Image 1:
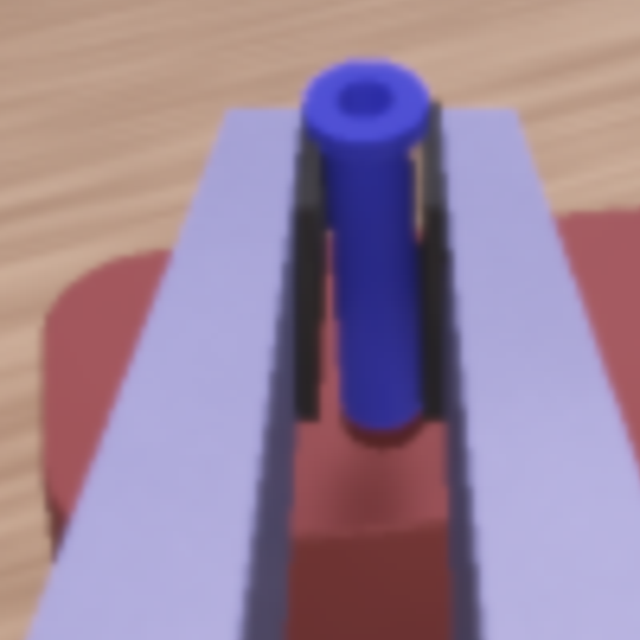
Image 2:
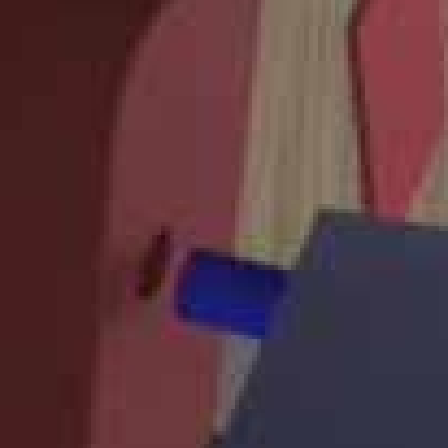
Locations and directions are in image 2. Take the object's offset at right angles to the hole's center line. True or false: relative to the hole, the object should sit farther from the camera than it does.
True

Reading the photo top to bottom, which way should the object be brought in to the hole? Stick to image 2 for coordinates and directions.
Toward the top

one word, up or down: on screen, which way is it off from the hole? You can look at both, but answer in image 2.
down

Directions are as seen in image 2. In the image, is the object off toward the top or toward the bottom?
Bottom
